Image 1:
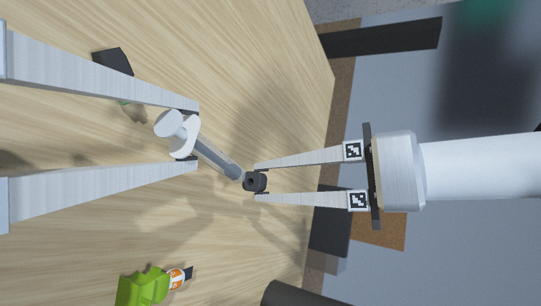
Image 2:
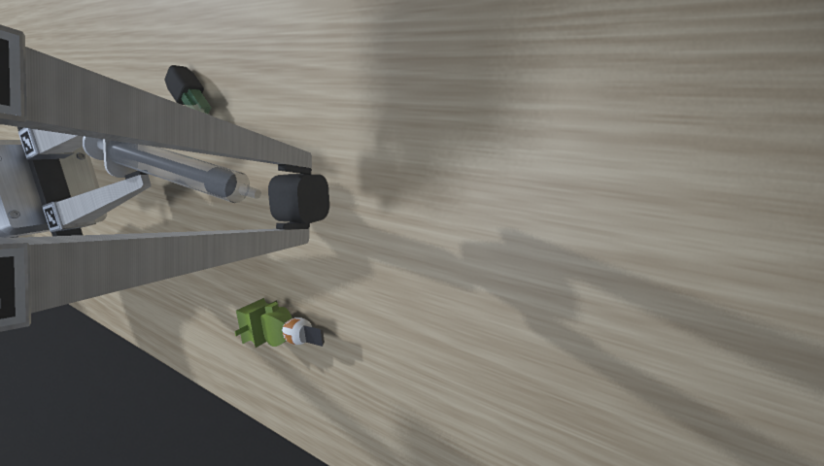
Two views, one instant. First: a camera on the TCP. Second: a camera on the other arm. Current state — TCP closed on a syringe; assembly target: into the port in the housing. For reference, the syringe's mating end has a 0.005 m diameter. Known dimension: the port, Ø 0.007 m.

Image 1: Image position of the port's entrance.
(250, 181)

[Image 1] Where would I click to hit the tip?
(243, 179)

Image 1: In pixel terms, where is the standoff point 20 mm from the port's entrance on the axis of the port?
(240, 180)

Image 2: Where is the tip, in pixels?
(257, 194)

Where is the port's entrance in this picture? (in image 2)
(285, 198)

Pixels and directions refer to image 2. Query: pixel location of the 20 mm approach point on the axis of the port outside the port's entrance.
(251, 196)

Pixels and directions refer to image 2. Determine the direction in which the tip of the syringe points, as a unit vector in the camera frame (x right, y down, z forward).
[0.91, 0.29, -0.31]

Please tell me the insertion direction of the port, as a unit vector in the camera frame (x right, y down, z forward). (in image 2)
[0.91, 0.07, -0.42]

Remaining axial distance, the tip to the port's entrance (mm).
15.4 mm

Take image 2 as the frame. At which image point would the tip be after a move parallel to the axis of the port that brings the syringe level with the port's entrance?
(284, 195)

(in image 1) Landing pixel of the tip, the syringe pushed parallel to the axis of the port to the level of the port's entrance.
(250, 180)

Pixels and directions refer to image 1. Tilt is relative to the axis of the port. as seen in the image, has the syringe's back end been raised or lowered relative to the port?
it's been raised.

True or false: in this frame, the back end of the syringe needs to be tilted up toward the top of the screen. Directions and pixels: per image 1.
False

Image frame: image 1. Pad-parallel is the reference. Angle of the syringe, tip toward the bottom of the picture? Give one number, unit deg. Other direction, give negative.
25

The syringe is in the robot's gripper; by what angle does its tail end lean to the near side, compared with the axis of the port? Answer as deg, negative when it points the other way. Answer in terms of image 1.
3

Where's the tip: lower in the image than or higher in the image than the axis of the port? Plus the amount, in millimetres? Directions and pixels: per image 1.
1.2 mm higher
